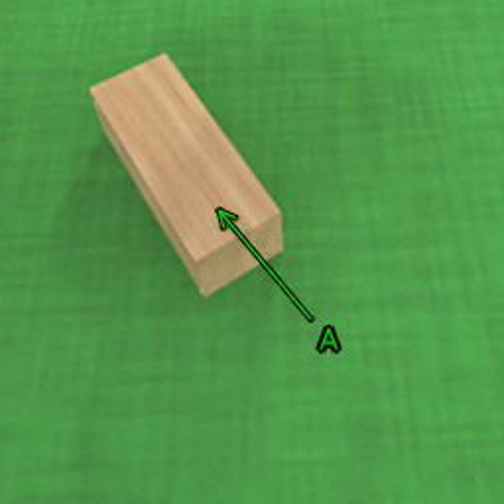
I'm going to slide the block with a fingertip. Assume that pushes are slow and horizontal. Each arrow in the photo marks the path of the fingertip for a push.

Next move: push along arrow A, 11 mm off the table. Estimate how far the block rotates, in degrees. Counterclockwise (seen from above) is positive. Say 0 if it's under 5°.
0
